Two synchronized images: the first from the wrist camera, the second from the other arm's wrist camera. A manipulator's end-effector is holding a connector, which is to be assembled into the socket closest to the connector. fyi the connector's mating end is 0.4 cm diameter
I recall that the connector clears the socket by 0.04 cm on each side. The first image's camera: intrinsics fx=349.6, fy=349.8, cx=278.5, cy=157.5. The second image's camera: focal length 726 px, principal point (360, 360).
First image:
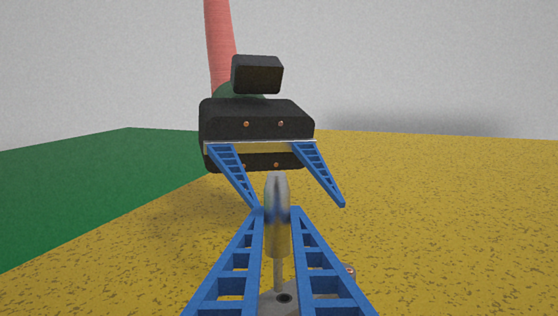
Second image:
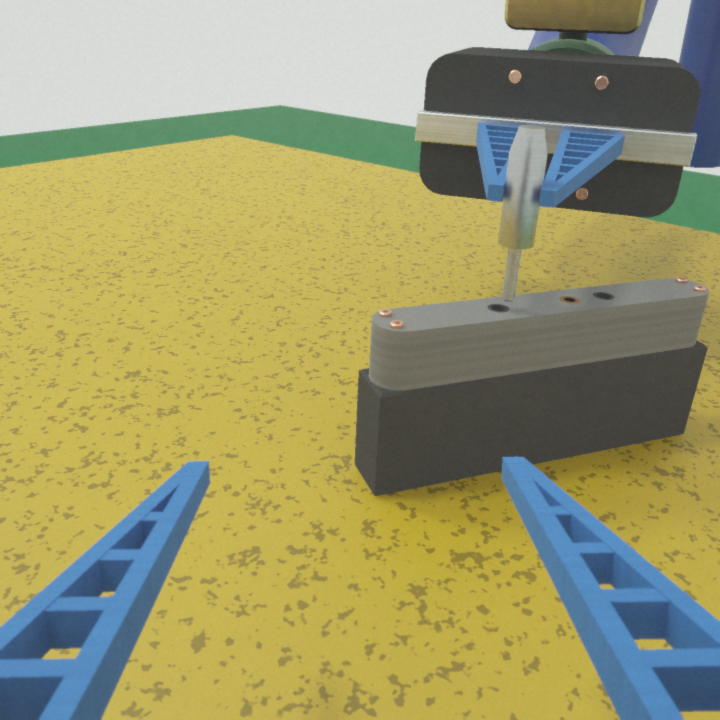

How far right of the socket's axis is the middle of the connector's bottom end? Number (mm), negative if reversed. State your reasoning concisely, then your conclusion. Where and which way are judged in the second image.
Lower end at (507, 300), socket at (498, 308)
Gap along the axis ≈ 3.3 mm
Pushed straight in, it lands at (506, 309)
Its miss has a component of 8.1 px right
Scale that way ≈ 3.25 px/mm
Offset = 8.1 / 3.25 = 2.5 mm
Answer: 2.5
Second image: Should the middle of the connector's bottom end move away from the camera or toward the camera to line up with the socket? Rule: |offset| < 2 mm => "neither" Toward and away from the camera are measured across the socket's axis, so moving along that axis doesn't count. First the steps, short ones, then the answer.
The second image: lower end at (507, 300), socket at (498, 308)
The first image: lower end at (278, 290), socket at (284, 298)
Let g be the gap along the axis, d the offset away from the second image's camera, and s the offset to the right in the second image
s ≈ 2.5 mm
In the second image it looks 2.8 mm out along the axis: 0.93 g + 0.37 d = 2.8
In the first image it looks 3.0 mm out along the axis: 0.82 g - 0.58 d - 0.06 s = 3.0
Solving: g = 3.3 mm, d = -0.8 mm
Answer: neither
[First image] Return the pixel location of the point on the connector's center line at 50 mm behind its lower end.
(276, 177)
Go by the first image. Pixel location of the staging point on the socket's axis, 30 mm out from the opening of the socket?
(283, 233)
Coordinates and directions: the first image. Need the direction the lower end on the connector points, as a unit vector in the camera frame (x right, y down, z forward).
[0.01, 0.97, 0.23]
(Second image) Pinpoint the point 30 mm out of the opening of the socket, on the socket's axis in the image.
(511, 214)
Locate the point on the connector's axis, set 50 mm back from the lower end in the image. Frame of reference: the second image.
(531, 133)
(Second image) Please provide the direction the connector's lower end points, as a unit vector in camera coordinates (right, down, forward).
[-0.04, 0.89, 0.45]
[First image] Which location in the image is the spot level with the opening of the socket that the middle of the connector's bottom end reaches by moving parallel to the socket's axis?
(278, 297)
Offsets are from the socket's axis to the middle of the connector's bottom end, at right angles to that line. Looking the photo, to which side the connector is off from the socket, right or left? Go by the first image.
Left
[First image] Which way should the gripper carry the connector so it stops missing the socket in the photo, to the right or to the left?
It should carry it to the right.
